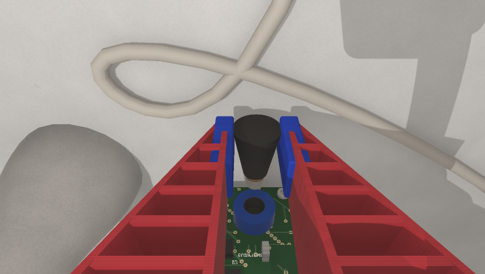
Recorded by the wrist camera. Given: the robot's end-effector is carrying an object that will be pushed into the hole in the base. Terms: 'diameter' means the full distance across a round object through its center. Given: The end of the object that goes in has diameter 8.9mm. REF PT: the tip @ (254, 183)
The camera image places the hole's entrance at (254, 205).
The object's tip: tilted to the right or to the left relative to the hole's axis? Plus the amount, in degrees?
0°
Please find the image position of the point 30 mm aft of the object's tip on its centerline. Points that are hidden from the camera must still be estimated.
(256, 135)
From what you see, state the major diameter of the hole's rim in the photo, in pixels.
20 px
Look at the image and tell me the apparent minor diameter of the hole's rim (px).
17 px
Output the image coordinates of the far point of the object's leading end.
(254, 176)
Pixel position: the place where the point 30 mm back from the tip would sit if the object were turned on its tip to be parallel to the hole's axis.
(256, 135)
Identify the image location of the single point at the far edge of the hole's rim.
(254, 197)
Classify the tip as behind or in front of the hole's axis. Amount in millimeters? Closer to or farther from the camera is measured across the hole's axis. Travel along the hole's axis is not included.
behind, 7.2 mm
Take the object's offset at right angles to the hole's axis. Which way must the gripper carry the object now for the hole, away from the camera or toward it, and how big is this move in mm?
Toward the camera, 7.2 mm.
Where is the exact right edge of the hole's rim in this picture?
(264, 205)
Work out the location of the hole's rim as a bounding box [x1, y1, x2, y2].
[244, 197, 264, 213]
